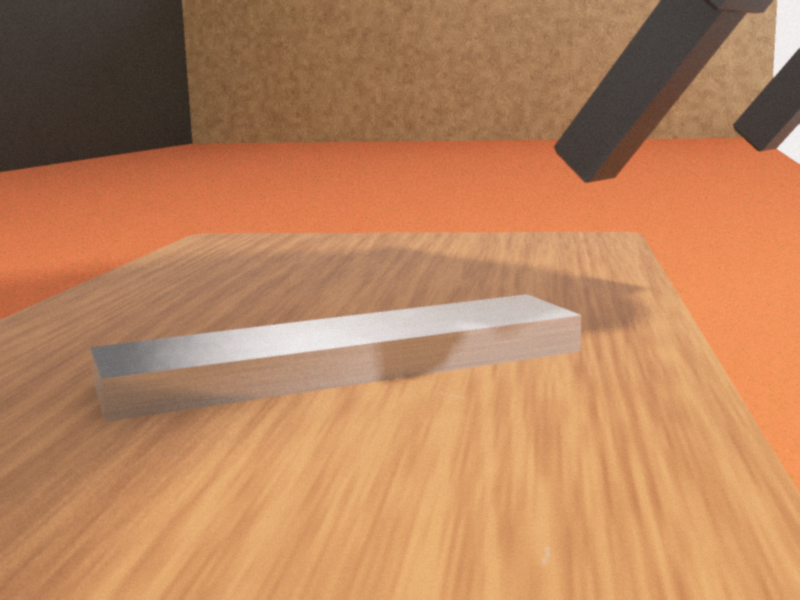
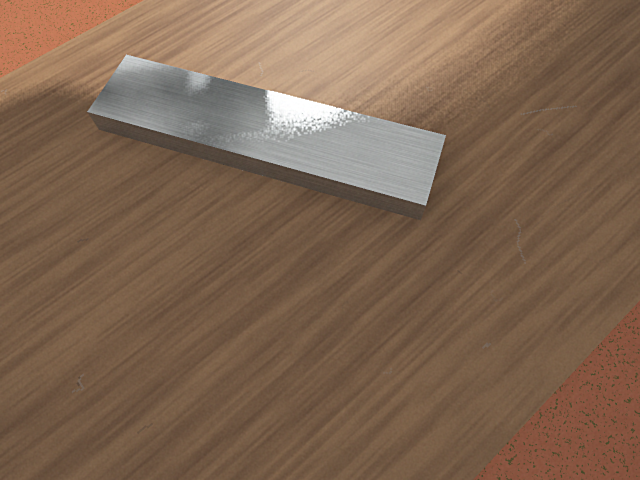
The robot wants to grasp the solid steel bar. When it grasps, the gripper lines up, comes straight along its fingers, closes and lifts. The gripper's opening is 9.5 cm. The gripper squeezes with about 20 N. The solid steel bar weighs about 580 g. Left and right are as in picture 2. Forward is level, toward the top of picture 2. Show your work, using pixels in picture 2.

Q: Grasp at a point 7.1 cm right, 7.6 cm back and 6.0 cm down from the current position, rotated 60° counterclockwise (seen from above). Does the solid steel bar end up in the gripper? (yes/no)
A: Open fingertips: (228, 203) and (317, 48)
Their height above the table: 1.0 cm
Way in: clear.
The fingers overlap it by 0.9 cm from their tips.
Width at the pads: 3.7 cm
Once gripped, the pads press on it head-on.
Weight: about 580 g
Center of mass: (264, 132)
The pads can hold that.
Answer: yes
